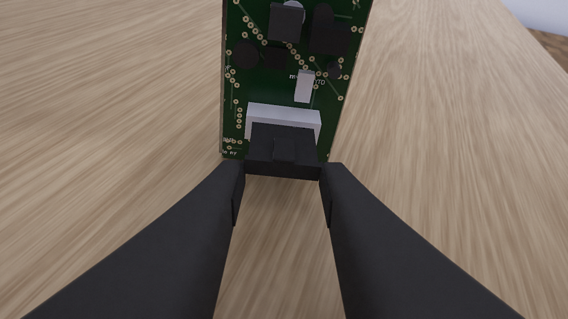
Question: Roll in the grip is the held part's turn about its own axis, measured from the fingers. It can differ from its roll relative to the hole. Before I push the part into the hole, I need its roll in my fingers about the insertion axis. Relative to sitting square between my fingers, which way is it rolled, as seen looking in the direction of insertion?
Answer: Clockwise
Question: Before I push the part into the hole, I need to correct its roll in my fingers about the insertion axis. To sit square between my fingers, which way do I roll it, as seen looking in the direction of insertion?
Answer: Counterclockwise
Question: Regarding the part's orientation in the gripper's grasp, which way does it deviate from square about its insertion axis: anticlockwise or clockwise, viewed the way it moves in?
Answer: Clockwise
